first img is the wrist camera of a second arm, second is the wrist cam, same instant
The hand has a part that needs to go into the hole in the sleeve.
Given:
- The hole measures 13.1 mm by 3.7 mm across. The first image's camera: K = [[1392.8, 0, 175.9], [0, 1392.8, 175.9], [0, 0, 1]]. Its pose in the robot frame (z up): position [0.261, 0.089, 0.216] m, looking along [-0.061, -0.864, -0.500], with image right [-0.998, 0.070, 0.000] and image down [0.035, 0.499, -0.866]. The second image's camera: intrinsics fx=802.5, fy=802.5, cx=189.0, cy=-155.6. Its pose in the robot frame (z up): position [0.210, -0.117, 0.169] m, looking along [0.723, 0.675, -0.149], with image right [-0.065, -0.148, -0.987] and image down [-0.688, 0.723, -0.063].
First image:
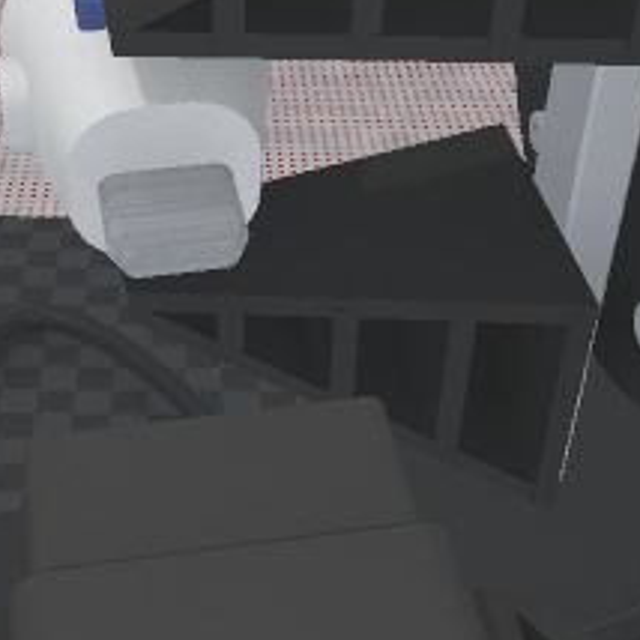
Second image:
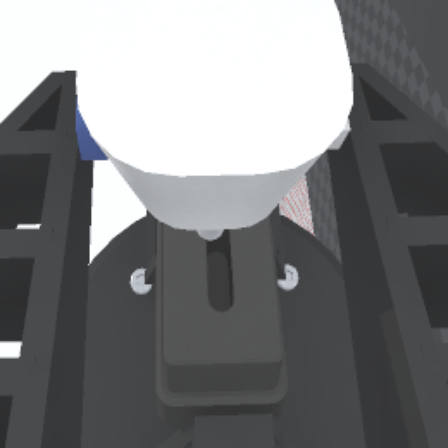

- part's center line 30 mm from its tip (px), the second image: (212, 63)
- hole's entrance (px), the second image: (219, 263)
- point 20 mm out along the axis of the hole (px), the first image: (171, 305)
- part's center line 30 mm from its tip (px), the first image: (141, 70)
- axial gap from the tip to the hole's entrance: 23 mm
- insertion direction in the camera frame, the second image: [0.00, 0.77, 0.64]
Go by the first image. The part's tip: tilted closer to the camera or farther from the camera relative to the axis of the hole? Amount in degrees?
0°
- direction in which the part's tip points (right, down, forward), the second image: [0.00, 0.77, 0.64]
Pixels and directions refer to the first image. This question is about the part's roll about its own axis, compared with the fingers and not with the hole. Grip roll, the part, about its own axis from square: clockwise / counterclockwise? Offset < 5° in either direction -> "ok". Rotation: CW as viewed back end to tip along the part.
ok
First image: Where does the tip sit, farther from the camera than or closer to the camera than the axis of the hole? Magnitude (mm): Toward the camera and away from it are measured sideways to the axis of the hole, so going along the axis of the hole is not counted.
closer, 2 mm
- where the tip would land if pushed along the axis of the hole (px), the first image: (223, 466)
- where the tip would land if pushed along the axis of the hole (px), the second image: (205, 273)
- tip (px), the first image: (182, 260)
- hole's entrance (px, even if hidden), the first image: (206, 487)
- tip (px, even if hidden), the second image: (208, 199)
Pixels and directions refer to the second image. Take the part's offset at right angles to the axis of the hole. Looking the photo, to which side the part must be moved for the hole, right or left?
Right
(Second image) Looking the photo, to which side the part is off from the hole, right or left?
Left
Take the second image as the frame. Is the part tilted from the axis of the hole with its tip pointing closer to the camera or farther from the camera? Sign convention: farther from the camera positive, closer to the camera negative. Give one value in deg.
0
